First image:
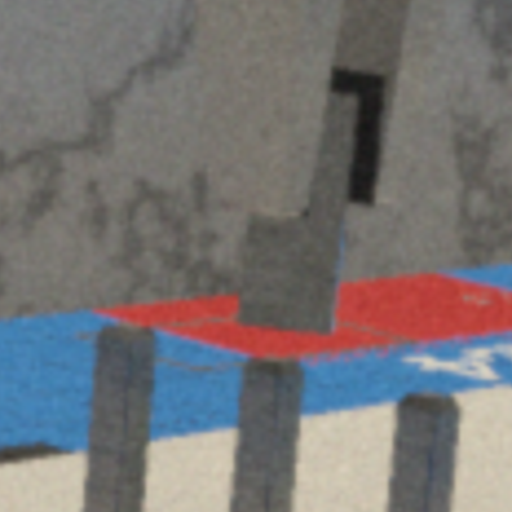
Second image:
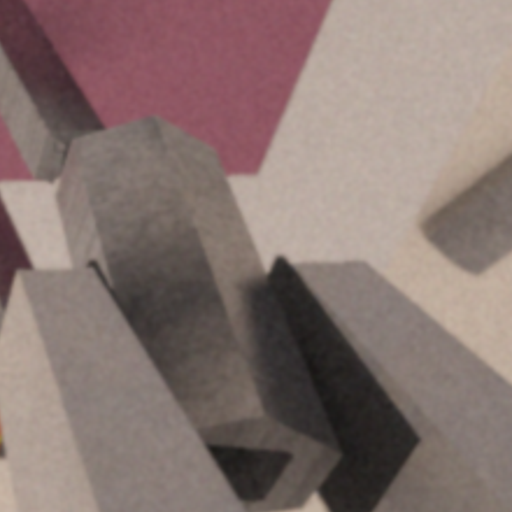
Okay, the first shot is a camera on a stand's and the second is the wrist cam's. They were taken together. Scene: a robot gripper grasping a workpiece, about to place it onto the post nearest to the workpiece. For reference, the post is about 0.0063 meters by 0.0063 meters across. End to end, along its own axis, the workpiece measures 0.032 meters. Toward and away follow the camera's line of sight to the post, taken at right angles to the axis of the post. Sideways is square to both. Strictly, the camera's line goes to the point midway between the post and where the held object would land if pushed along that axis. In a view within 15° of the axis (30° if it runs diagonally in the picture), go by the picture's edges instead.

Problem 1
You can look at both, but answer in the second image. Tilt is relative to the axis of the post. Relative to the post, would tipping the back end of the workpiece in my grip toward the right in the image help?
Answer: Yes
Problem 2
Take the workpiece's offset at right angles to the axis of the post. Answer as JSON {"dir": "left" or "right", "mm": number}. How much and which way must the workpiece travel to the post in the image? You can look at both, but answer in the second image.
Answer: {"dir": "left", "mm": 4.1}
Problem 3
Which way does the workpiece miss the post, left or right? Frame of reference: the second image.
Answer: right
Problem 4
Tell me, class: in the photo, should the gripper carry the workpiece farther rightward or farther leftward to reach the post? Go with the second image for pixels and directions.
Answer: It should carry it farther leftward.
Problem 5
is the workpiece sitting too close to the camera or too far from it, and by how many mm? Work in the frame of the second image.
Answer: too close to the camera, 1.0 mm
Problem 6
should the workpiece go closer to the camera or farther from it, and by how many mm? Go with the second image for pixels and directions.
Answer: farther from the camera, 1.0 mm
